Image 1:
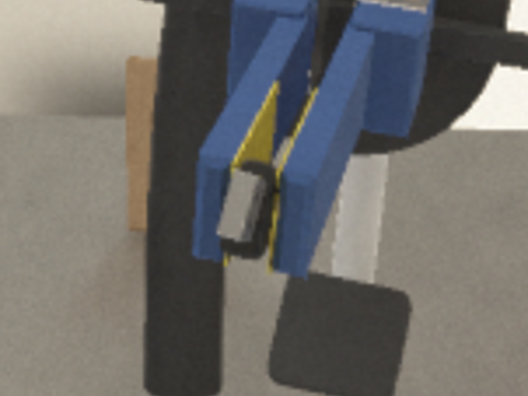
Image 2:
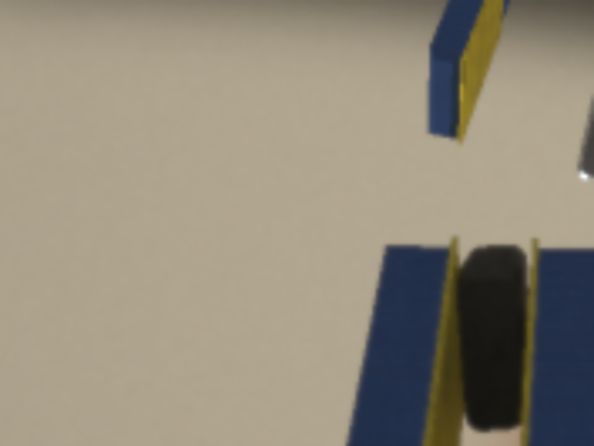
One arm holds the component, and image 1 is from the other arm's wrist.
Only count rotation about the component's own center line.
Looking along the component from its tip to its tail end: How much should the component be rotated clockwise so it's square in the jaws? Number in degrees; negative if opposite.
-5
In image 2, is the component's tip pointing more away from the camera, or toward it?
Away
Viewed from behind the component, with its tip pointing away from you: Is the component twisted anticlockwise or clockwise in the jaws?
Anticlockwise
